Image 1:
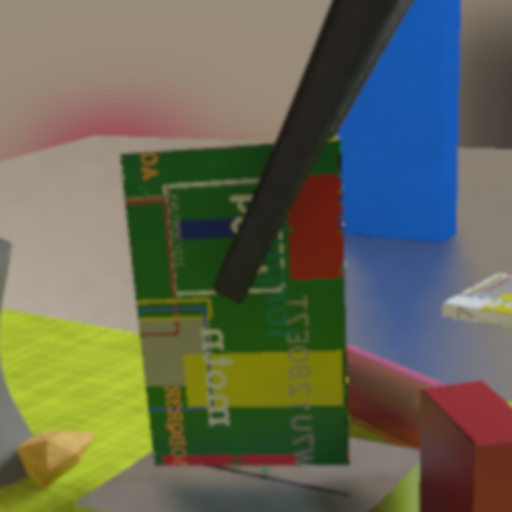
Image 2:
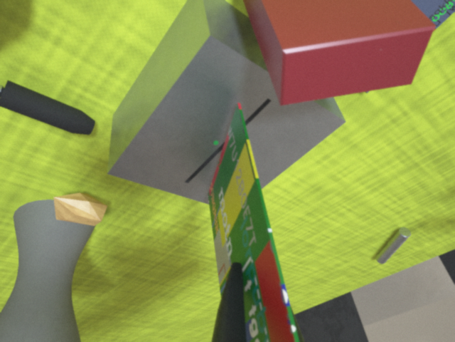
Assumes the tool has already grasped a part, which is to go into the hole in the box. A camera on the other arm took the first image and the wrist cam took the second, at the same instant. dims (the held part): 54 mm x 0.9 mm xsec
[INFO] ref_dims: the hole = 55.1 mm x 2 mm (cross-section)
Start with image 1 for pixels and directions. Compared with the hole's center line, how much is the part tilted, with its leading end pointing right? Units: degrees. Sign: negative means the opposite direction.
0
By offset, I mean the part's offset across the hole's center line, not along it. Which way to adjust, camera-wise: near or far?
Near.
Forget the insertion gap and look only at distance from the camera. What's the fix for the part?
Move it toward the camera.
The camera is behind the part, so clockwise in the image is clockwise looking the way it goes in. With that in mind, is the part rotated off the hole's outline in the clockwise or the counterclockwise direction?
It's rotated off in the counterclockwise direction.
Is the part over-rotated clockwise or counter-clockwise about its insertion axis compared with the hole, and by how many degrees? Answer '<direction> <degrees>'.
counter-clockwise 24
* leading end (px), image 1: (250, 465)
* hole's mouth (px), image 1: (258, 476)
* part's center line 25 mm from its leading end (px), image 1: (244, 381)
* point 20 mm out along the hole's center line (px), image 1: (254, 409)
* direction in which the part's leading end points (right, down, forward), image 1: [0.10, 0.90, 0.42]
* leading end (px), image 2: (221, 154)
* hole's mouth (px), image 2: (223, 145)
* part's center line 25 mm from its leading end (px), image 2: (230, 207)
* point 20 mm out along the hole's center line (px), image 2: (230, 185)
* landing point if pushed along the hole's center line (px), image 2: (220, 149)
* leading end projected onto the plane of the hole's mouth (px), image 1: (250, 475)
